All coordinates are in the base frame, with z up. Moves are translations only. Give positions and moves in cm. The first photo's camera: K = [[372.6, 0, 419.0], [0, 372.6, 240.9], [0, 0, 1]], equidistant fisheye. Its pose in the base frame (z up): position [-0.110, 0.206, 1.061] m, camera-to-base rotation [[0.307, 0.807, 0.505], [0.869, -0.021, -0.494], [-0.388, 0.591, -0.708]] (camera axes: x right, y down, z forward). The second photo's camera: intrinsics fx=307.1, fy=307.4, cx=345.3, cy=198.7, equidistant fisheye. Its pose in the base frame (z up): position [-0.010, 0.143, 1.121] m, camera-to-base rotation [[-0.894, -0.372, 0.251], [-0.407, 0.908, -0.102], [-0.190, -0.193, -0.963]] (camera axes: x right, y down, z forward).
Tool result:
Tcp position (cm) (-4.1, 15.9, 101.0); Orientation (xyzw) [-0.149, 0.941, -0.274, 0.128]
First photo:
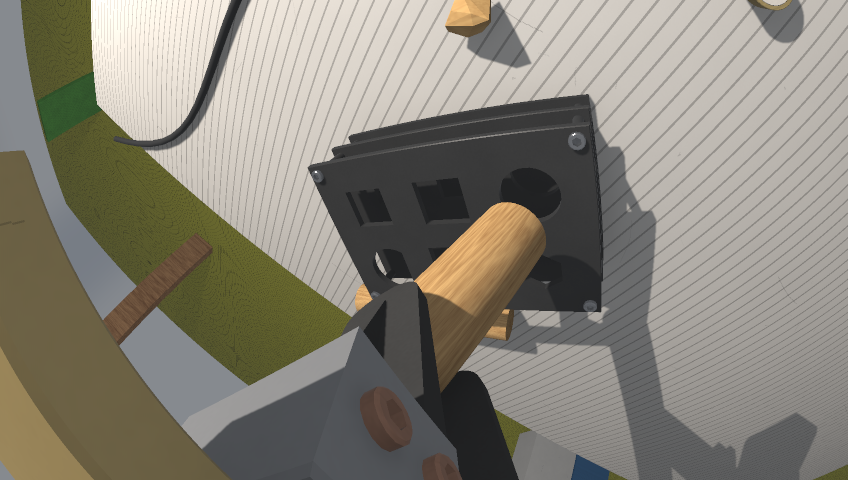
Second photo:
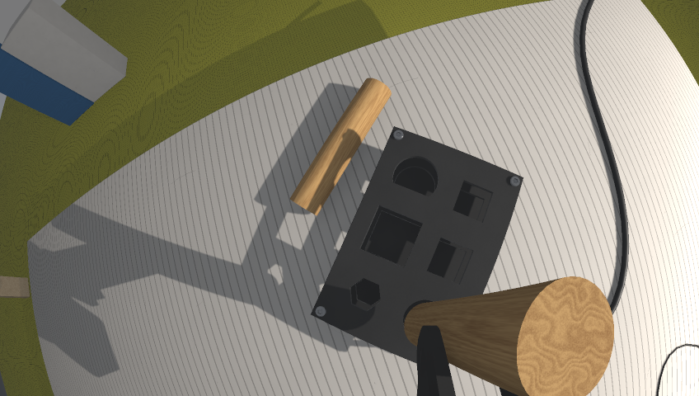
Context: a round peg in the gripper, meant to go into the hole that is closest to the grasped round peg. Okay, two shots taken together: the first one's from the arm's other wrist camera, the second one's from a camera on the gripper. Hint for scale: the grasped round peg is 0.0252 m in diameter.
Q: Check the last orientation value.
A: [-0.149, 0.941, -0.274, 0.128]
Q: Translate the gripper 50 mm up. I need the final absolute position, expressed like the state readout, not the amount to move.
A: (-4.1, 15.9, 106.0)
